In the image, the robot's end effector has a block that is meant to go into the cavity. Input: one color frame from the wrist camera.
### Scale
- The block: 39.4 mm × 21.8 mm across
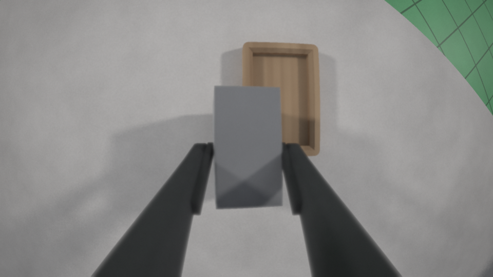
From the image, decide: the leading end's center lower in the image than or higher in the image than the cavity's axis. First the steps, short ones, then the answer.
Leading end at [237, 148], cavity at [282, 98]
Gap along the axis ≈ 4.0 mm
Pushed straight in, it lands at [237, 147]
Its miss has a component of 49.0 px down in the image
Scale that way ≈ 2.18 px/mm
Offset = 49.0 / 2.18 = 22.5 mm
=> lower
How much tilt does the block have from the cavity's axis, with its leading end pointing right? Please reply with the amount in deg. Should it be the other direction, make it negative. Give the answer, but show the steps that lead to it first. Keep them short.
Leading end at [237, 148]
30 mm back along its center line: [248, 146]
If it were straight, that would be at [238, 160]
The difference has a component of 9.2 px right
At about 3.08 px/mm, that's 9.2 / 3.08 = 3.0 mm
Its back end leans asin(3.0 / 30) = 6° that way, so its leading end points left
=> -6
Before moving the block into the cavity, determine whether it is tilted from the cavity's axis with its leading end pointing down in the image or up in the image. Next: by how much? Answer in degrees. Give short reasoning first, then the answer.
Leading end at [237, 148]
30 mm back along its center line: [248, 146]
If it were straight, that would be at [238, 160]
The difference has a component of 13.5 px up in the image
At about 3.04 px/mm, that's 13.5 / 3.04 = 4.4 mm
Its back end leans asin(4.4 / 30) = 8° that way, so its leading end points down in the image
=> down, 8°
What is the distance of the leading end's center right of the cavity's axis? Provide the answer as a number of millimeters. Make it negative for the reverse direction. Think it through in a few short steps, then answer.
Leading end at [237, 148], cavity at [282, 98]
Gap along the axis ≈ 4.0 mm
Pushed straight in, it lands at [237, 147]
Its miss has a component of 45.6 px left
Scale that way ≈ 2.17 px/mm
Offset = 45.6 / 2.17 = 21.0 mm
=> -21.0
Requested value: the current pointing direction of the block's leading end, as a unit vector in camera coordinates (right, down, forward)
[-0.15, 0.06, 0.99]
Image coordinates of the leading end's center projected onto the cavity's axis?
[284, 98]
